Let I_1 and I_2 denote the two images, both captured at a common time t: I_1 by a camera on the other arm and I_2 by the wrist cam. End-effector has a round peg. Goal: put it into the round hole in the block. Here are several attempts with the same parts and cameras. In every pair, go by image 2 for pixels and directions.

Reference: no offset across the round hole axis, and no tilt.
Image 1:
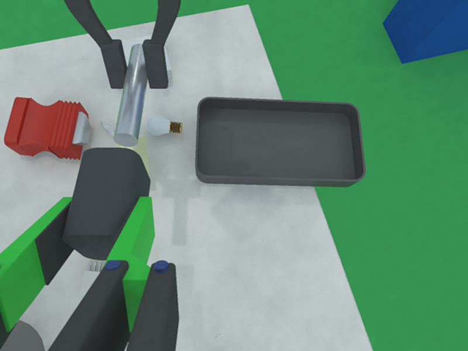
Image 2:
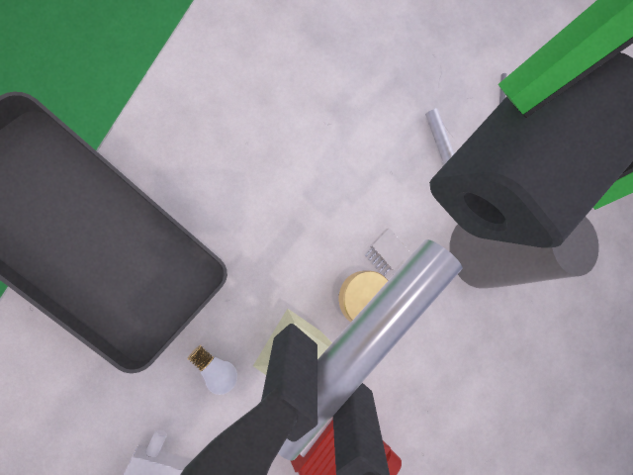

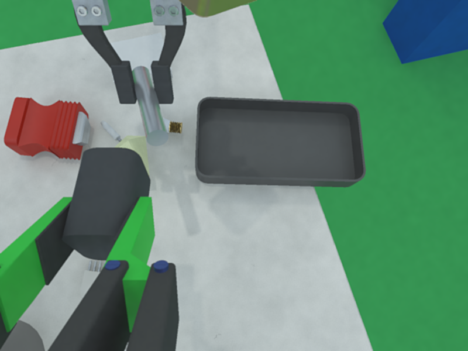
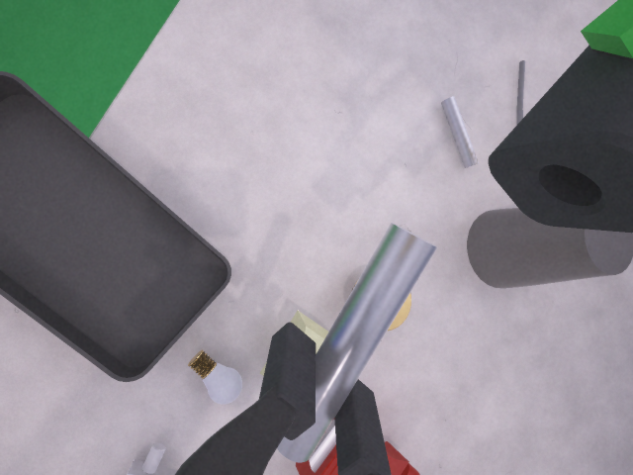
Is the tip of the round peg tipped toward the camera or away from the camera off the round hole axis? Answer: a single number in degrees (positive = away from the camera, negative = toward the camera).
-18.0
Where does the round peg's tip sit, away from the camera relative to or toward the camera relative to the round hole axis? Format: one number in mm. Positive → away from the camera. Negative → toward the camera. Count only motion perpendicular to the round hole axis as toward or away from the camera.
4.9
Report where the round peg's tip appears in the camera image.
(413, 234)
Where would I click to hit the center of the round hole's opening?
(563, 190)
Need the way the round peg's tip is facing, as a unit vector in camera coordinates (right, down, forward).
[0.46, -0.87, -0.18]
